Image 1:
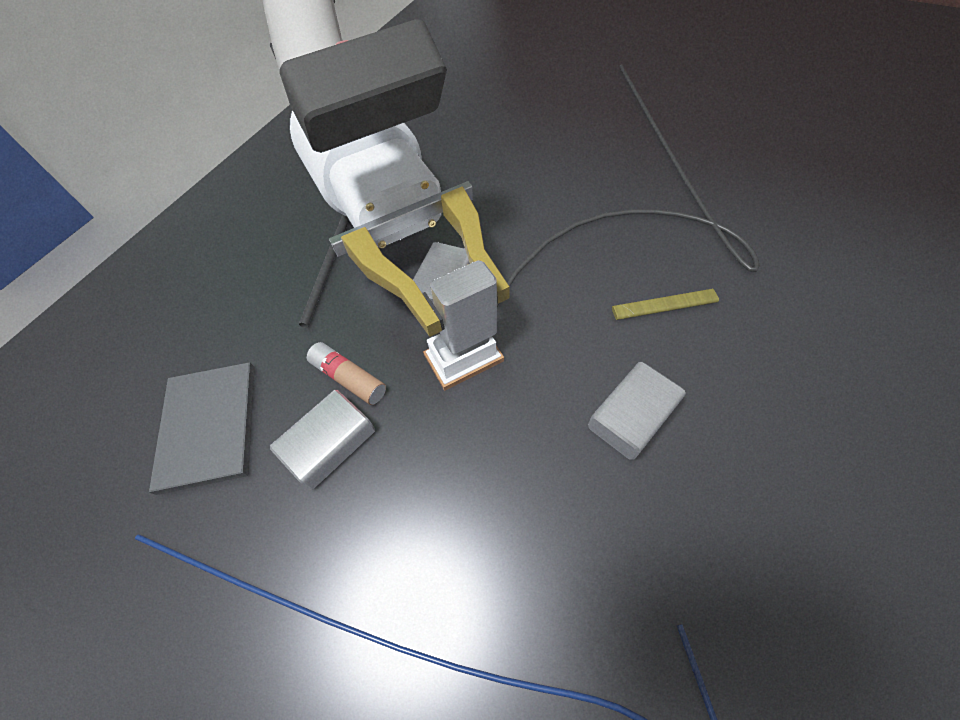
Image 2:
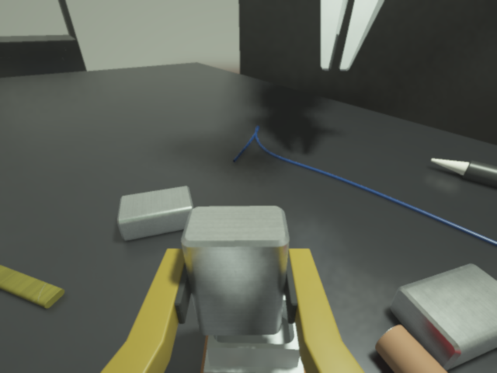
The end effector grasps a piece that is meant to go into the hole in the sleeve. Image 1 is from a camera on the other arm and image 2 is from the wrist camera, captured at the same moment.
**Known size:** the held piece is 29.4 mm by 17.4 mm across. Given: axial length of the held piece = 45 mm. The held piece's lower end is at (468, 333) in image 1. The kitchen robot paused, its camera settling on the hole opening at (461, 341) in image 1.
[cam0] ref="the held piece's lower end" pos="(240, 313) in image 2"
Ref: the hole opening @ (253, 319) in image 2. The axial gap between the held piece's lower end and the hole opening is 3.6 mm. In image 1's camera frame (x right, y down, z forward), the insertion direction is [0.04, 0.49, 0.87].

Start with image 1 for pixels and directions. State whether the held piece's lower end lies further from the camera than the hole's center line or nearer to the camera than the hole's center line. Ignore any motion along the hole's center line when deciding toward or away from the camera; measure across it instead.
Further
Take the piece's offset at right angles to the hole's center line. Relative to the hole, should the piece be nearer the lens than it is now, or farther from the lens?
Nearer
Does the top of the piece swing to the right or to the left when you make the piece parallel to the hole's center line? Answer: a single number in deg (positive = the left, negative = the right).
+1
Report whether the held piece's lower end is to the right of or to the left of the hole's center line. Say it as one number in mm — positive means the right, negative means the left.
+4.9
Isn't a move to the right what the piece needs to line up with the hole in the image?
No
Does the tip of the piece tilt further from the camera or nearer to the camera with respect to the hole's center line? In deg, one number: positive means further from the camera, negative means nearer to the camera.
0
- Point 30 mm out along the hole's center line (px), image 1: (456, 308)
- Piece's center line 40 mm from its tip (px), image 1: (463, 287)
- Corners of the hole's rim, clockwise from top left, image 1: (430, 340), (476, 319), (491, 341), (444, 364)
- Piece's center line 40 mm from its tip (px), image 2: (236, 234)
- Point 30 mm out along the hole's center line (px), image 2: (254, 265)
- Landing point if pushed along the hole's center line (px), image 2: (240, 319)
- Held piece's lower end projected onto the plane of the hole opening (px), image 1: (469, 337)
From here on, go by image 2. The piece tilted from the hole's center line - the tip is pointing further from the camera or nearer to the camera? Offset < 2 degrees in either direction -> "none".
none
